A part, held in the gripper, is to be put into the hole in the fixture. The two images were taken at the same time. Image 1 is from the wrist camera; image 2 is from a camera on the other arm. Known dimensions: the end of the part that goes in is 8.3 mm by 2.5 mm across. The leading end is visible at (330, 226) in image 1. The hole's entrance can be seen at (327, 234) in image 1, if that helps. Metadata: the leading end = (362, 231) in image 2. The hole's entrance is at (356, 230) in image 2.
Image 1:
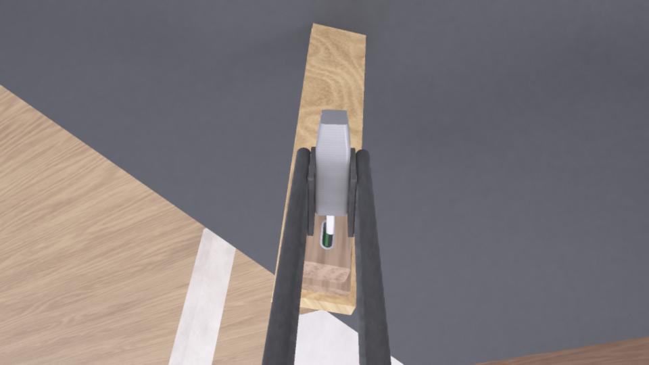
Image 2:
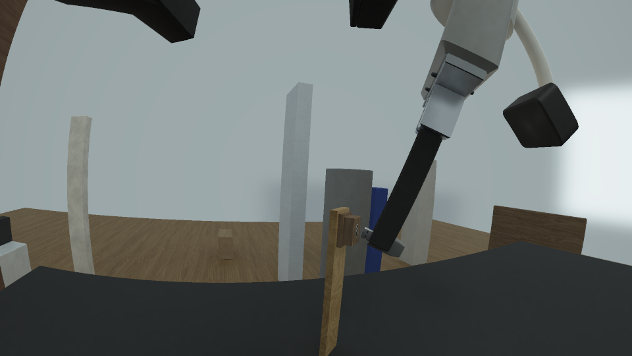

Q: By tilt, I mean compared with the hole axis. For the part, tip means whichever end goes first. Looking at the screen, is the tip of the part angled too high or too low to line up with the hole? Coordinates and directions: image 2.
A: Too high
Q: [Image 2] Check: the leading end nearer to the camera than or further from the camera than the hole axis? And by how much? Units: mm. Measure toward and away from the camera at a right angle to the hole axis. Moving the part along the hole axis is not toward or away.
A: 0 mm
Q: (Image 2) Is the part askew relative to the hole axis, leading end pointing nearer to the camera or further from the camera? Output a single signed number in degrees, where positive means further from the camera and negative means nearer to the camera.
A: -17
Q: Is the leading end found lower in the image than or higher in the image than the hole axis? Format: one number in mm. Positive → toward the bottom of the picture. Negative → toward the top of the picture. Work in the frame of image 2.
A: 0
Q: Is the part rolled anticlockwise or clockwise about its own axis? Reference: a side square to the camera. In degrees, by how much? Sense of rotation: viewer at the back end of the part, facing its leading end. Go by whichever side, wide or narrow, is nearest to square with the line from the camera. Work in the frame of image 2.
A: Can't tell exactly from this view: somewhere between 14° clockwise and 26° anticlockwise. A closer look or another angle would help.
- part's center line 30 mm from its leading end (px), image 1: (334, 123)
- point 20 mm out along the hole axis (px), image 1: (345, 191)
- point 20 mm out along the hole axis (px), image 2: (384, 234)
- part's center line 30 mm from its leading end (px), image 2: (399, 249)
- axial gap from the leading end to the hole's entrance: 4 mm
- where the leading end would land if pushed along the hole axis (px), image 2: (356, 230)
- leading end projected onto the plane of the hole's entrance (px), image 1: (327, 234)
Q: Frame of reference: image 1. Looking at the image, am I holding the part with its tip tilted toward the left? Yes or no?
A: No
